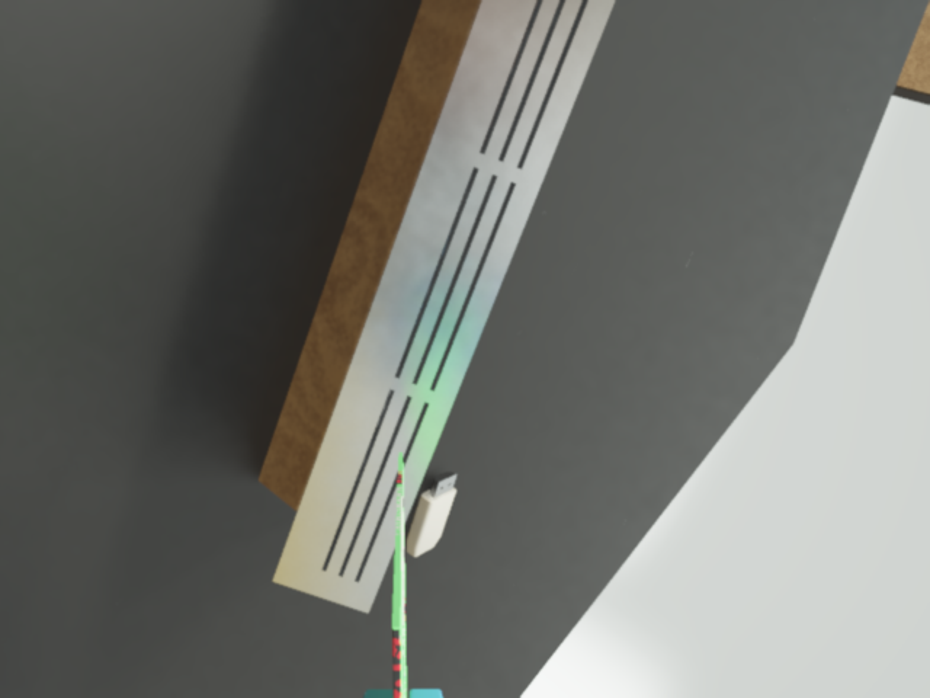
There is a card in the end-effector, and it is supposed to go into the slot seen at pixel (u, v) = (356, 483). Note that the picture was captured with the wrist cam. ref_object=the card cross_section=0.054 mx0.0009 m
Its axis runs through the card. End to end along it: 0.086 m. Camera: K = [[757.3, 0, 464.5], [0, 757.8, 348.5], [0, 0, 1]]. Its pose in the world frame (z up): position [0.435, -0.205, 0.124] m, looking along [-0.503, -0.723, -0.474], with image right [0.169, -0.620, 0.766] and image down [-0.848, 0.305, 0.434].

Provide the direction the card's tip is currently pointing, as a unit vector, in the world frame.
[-0.44, -0.70, -0.57]
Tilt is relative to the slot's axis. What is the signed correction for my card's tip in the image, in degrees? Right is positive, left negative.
2°
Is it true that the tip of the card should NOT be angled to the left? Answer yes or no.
yes
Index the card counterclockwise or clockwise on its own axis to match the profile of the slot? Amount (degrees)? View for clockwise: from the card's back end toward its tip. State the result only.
Clockwise, 21 degrees
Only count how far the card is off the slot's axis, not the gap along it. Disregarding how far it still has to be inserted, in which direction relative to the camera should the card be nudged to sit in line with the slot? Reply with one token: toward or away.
toward
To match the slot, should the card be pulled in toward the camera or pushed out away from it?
Pulled in
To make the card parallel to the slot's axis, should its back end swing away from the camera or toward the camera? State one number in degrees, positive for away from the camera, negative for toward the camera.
+11
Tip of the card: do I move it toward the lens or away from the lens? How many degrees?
Toward the lens, 11°
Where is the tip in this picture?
(402, 570)
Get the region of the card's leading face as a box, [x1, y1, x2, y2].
[398, 458, 405, 679]
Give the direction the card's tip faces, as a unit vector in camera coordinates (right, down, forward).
[-0.08, -0.09, 0.99]
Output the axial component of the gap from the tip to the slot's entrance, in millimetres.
28 mm
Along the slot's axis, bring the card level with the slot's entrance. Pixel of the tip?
(410, 512)
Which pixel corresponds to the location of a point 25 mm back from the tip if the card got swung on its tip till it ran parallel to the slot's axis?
(392, 640)
